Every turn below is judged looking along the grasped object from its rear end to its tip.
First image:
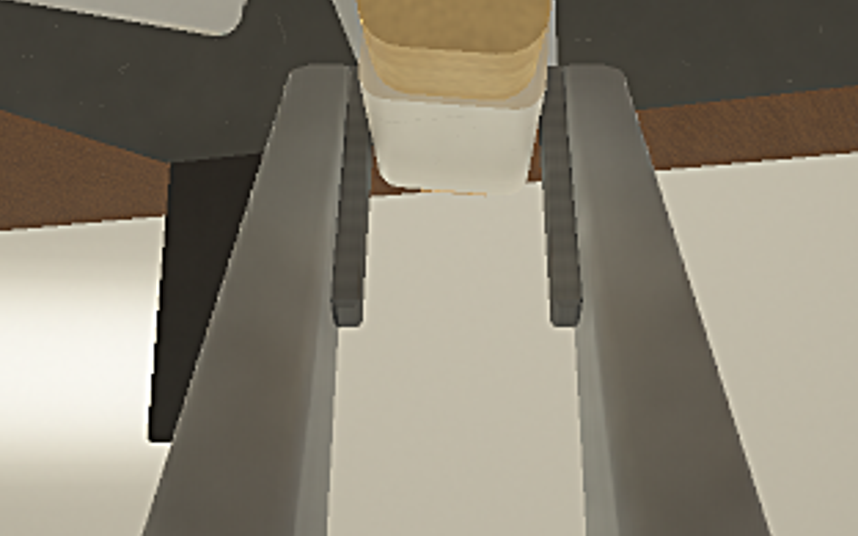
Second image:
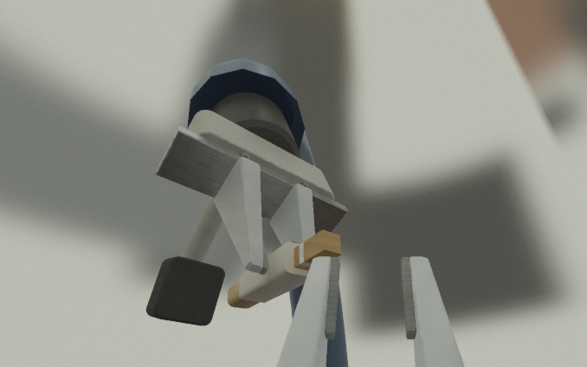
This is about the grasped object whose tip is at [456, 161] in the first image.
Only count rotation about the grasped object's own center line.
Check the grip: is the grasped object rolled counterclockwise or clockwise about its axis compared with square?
Clockwise
